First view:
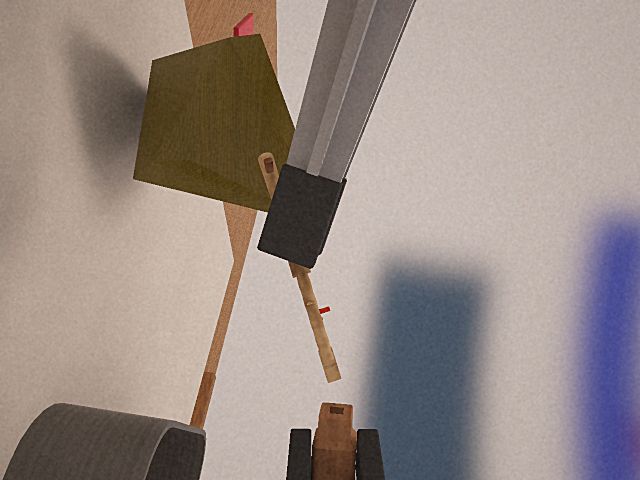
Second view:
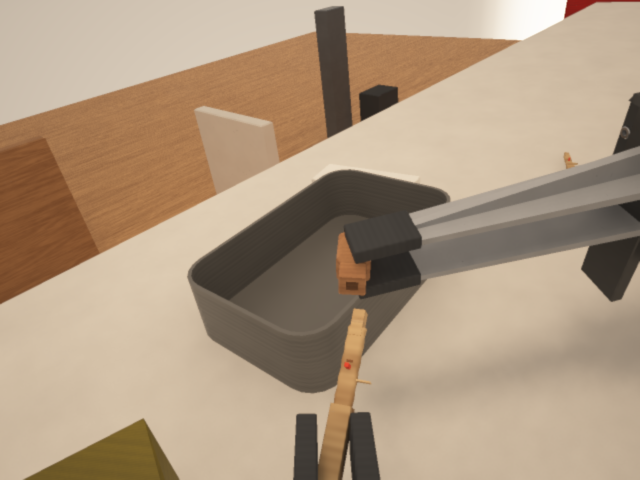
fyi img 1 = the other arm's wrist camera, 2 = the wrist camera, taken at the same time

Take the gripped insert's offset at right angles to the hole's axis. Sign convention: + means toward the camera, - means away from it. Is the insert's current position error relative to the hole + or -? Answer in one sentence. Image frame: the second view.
The error is -.
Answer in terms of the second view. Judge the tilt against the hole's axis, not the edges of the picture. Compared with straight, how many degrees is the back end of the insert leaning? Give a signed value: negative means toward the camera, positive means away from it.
+21°
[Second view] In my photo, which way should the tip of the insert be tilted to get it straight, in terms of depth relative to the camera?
Away from the camera
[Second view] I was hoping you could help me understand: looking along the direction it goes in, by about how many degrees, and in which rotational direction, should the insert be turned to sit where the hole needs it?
11° clockwise
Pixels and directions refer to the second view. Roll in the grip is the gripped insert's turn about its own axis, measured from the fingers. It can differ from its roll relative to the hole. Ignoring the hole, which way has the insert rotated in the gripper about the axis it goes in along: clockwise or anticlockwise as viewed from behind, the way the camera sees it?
anticlockwise
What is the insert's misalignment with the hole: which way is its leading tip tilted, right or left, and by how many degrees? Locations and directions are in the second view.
Right, 8 degrees
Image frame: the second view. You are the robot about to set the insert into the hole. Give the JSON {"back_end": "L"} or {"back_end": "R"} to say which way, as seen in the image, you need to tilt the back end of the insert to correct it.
{"back_end": "R"}
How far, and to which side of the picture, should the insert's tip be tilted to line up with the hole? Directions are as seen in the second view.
8° to the left
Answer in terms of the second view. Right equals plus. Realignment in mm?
-3.5 mm
